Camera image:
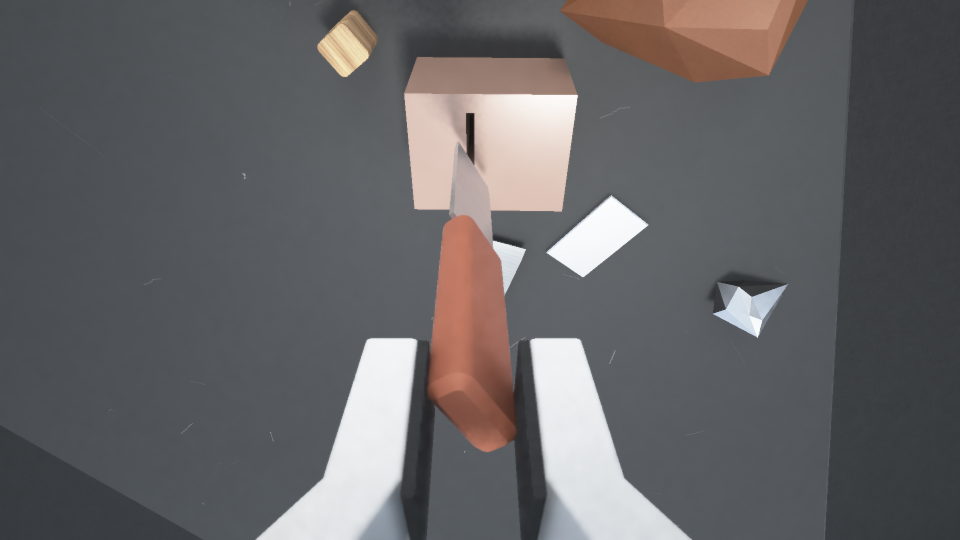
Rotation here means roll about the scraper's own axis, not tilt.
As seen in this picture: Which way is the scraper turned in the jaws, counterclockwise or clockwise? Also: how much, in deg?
Counterclockwise, 32°

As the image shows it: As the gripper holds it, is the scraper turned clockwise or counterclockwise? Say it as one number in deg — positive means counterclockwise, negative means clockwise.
32

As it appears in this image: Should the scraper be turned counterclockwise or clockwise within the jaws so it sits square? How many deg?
Clockwise, 32°

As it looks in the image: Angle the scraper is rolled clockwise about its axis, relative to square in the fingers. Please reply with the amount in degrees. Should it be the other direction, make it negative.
-32
